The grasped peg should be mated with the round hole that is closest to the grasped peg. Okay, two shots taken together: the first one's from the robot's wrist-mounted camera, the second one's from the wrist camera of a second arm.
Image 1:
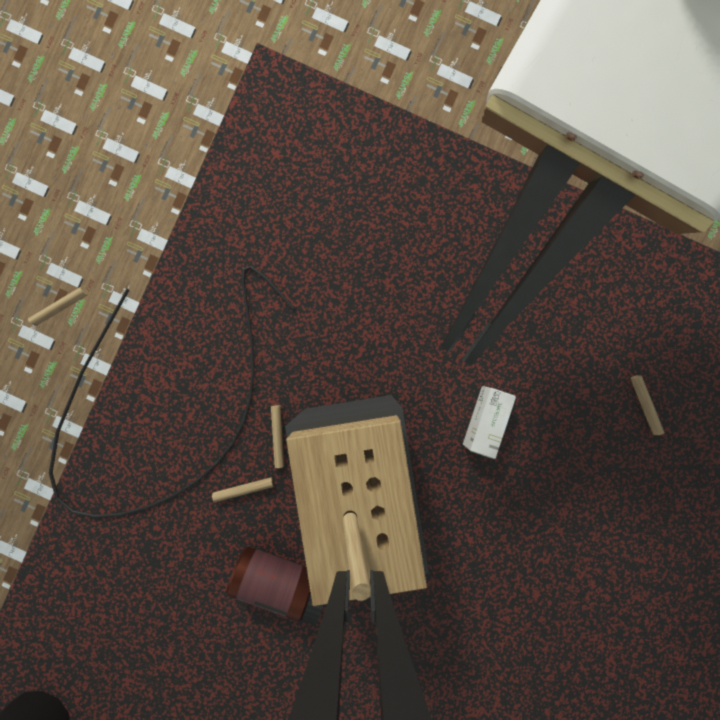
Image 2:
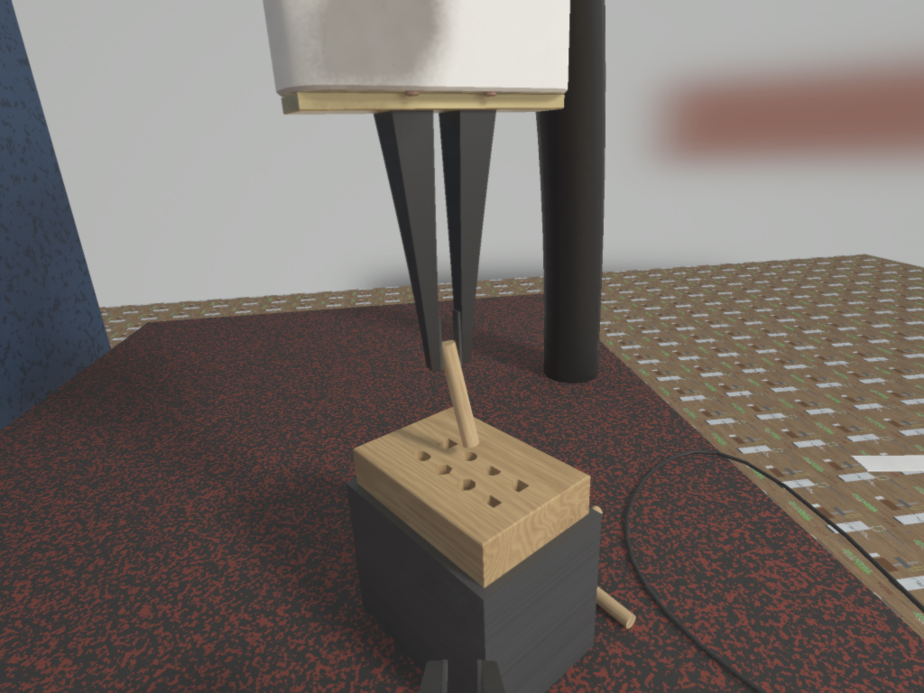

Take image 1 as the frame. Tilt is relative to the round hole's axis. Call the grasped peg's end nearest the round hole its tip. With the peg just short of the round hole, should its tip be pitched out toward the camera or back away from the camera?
Back away from the camera
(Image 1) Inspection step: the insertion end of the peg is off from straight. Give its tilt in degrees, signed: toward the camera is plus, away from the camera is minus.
8°
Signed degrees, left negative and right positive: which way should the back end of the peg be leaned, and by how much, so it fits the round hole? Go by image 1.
-8°
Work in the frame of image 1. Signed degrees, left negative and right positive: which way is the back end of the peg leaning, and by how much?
+8°
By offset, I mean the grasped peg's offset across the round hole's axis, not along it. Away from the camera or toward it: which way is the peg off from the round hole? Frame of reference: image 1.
toward
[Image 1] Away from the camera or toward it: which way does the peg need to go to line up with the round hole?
away
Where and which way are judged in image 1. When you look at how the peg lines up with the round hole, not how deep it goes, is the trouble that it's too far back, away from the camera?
No
